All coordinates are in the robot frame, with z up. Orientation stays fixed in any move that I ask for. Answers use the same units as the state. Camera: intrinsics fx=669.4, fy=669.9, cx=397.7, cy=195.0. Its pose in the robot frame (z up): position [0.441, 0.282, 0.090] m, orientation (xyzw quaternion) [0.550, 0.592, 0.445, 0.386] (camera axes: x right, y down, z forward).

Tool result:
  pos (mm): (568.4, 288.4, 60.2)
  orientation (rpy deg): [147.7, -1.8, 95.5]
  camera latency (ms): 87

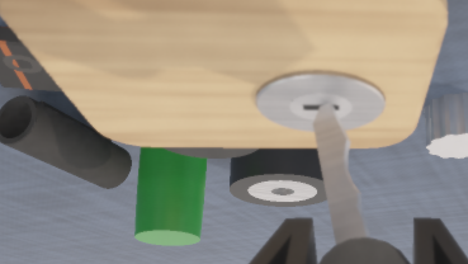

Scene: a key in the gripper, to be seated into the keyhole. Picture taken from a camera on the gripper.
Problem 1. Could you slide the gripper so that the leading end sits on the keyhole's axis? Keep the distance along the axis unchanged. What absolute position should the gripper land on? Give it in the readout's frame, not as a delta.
(570.0, 287.3, 60.2)
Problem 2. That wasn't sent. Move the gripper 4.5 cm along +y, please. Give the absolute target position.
(568.4, 333.4, 60.2)
